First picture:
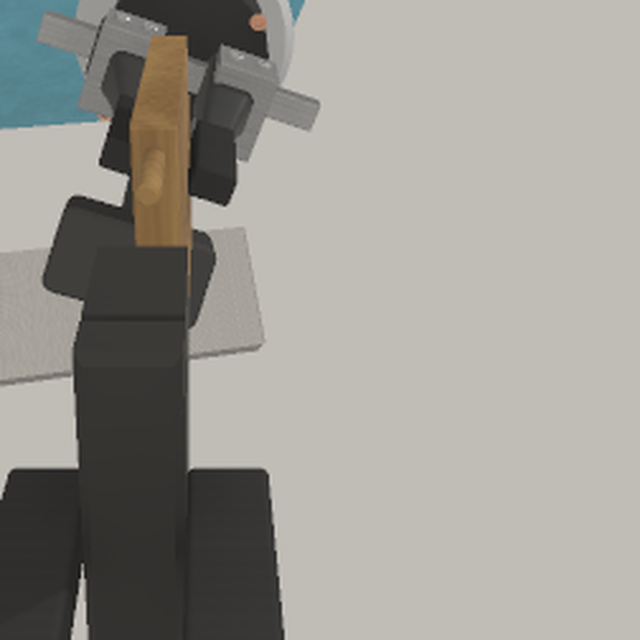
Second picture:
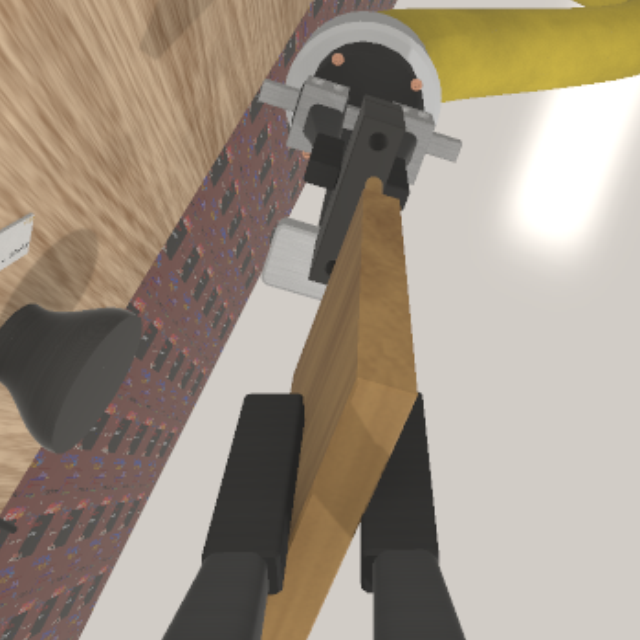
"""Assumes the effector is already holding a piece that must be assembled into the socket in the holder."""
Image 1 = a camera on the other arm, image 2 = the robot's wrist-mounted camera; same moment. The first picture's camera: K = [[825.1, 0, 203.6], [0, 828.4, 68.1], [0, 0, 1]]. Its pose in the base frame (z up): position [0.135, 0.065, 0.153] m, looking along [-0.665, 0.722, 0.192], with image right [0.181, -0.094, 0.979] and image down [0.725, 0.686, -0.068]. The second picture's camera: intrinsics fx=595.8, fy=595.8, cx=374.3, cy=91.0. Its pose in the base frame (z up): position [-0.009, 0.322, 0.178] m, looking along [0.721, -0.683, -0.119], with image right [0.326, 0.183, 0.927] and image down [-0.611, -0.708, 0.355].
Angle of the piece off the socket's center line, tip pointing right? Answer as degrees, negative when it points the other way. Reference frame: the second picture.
0
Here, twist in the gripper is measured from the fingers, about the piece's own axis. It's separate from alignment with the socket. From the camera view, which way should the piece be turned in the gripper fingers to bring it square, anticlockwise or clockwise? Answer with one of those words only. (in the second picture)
anticlockwise
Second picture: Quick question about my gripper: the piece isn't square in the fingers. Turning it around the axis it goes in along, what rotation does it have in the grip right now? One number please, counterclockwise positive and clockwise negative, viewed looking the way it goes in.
-20°
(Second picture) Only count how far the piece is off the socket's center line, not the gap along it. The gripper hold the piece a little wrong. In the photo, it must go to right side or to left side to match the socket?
Right side
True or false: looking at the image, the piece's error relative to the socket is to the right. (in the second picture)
False
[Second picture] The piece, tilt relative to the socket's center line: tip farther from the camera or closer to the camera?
closer
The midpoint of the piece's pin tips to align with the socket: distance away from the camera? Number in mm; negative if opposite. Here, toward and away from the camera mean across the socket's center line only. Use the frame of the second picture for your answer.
-3.8
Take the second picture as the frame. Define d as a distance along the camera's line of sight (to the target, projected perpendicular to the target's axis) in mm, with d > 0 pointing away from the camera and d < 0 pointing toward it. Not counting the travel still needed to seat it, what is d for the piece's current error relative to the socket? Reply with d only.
3.8
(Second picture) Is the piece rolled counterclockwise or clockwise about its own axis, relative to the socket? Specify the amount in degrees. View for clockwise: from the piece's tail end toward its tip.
clockwise, 1 degree
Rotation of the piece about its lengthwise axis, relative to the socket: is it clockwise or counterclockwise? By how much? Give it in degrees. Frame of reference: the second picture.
clockwise, 1 degree
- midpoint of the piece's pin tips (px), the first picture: [152, 308]
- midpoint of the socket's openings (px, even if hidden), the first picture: [147, 409]
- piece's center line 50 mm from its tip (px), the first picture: [168, 172]
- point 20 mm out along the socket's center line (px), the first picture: [155, 326]
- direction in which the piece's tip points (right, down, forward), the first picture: [-0.01, 0.32, -0.95]
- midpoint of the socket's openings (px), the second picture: [355, 207]
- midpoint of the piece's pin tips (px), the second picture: [347, 253]
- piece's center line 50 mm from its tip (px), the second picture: [334, 411]
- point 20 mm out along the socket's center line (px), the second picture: [352, 242]
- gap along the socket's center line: 19.0 mm
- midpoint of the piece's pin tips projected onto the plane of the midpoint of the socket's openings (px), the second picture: [350, 219]
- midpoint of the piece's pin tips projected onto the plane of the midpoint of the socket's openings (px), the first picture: [144, 385]
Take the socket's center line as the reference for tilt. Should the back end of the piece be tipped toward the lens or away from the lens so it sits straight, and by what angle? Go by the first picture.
Away from the lens, 2°
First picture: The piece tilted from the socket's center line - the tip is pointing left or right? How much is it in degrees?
0 degrees
